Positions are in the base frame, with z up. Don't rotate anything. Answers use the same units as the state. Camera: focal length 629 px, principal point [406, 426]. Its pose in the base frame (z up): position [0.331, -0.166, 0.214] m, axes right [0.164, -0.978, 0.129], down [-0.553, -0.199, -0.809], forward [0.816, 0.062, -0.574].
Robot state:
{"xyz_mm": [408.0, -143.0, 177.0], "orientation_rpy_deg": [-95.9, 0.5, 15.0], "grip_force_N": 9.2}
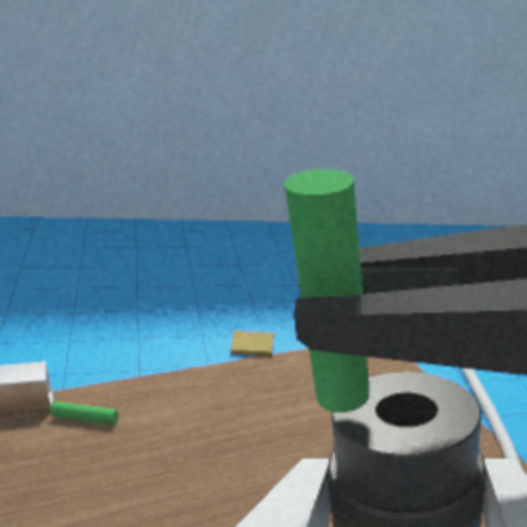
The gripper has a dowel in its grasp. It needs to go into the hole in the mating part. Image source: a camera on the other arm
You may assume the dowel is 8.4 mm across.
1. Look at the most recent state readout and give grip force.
9.2 N

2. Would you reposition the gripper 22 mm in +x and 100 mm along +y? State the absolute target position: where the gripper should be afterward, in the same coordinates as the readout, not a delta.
[430.0, -43.0, 177.0]

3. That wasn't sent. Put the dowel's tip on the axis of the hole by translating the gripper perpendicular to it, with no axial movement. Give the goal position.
[411.4, -152.3, 178.3]
